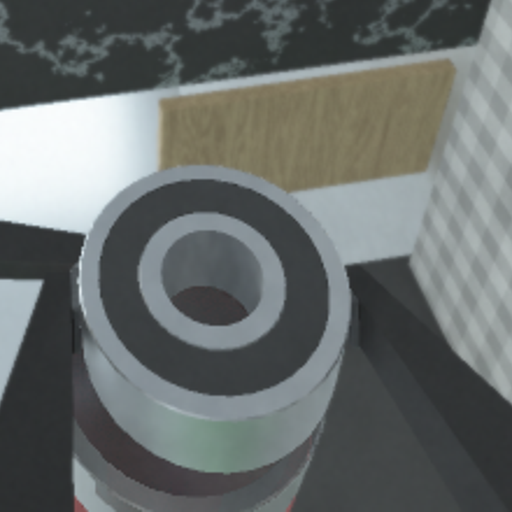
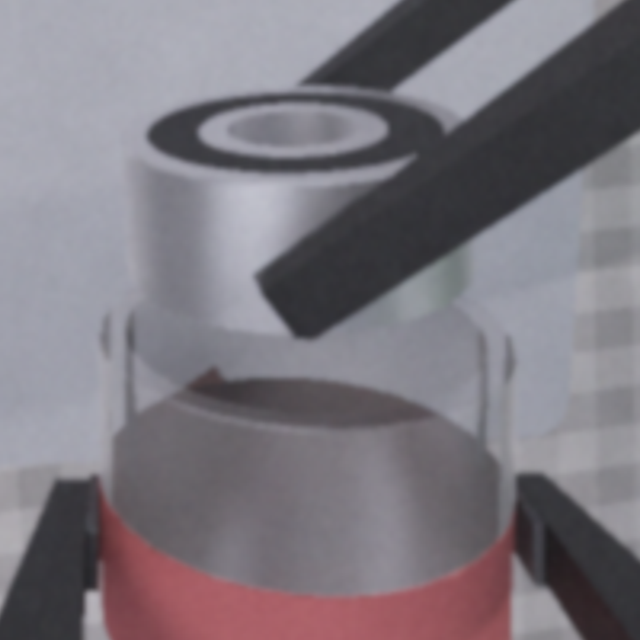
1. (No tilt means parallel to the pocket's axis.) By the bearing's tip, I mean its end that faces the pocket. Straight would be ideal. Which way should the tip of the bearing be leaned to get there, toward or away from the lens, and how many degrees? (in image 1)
Away from the lens, 2.3°
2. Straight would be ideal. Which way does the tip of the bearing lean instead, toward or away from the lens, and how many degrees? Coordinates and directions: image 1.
Toward the lens, 2.3°
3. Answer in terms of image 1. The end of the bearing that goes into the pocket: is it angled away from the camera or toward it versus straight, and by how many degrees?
Toward the camera, 2.3°
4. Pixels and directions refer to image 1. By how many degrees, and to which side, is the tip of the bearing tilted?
2.3° to the right
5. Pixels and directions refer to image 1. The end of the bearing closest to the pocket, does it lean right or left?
It leans right.
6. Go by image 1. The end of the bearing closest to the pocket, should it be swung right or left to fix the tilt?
It should be swung left.
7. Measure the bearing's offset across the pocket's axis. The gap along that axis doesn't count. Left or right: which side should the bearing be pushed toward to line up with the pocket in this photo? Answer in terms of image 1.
left
